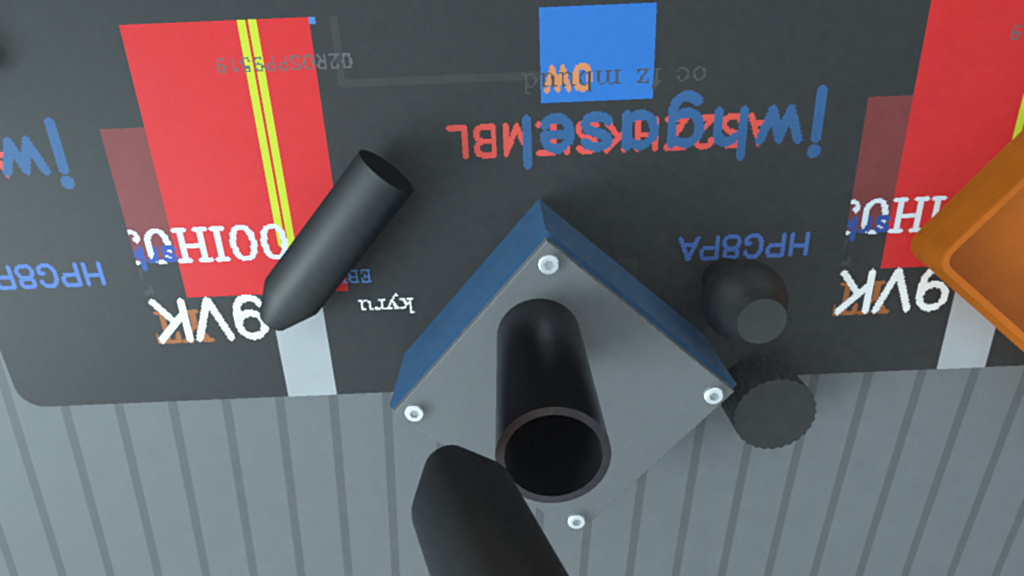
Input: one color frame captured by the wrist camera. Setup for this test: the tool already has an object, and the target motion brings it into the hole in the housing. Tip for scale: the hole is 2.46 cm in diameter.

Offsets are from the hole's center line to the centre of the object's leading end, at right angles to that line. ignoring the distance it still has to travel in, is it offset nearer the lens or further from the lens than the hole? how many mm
nearer the lens, 1.1 mm
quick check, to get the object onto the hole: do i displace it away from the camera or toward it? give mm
away from the camera, 1.1 mm
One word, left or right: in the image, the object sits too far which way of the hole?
left
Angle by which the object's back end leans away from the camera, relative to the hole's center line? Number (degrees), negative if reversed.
-1
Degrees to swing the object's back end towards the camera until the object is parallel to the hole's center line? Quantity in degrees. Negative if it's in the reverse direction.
-1
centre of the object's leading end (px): (447, 465)
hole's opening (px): (553, 456)
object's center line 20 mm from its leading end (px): (471, 519)
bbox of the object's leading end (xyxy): [423, 444, 470, 485]
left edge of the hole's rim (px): (504, 457)
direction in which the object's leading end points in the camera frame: [-0.35, -0.34, 0.87]
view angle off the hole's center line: 37 degrees
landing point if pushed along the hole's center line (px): (448, 453)
